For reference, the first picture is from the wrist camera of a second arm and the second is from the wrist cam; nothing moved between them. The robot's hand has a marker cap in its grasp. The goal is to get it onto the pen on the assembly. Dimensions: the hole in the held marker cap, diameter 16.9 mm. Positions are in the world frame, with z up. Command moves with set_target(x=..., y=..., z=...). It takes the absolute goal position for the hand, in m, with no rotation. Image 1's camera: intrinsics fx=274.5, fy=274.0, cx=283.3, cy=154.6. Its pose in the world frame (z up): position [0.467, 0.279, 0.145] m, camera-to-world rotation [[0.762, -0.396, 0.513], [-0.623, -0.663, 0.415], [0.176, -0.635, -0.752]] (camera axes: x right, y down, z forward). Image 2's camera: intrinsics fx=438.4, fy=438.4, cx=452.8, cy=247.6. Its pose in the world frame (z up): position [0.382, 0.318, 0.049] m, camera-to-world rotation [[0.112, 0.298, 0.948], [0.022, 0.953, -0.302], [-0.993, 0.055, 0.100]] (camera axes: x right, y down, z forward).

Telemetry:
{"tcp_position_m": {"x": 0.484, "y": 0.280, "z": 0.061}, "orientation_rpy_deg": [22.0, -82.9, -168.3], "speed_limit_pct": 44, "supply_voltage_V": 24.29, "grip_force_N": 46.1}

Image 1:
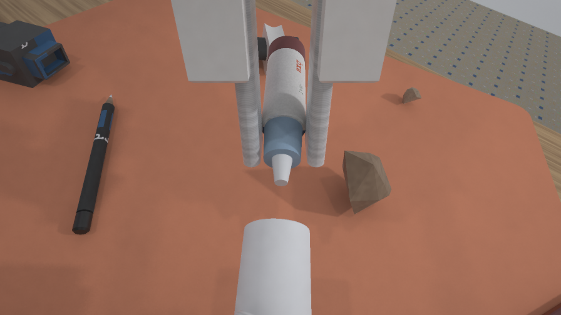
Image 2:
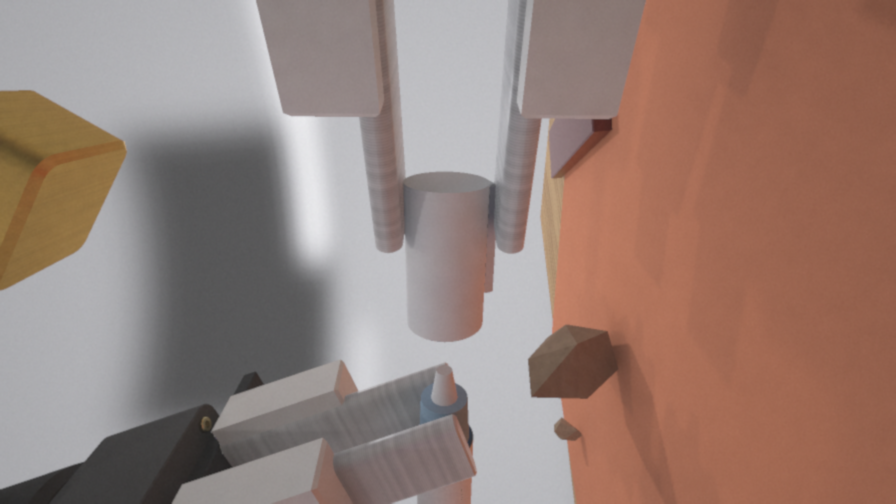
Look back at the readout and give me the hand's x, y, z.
{"x": 0.484, "y": 0.280, "z": 0.061}
